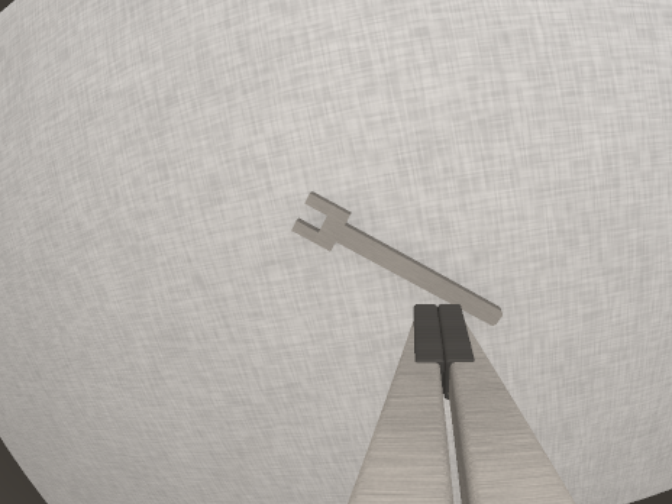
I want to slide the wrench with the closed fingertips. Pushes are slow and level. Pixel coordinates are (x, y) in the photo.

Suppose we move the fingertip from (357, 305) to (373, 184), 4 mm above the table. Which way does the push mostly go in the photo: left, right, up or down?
up

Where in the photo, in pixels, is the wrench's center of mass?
(394, 261)

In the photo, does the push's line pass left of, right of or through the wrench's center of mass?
Left of it

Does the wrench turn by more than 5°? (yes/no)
yes
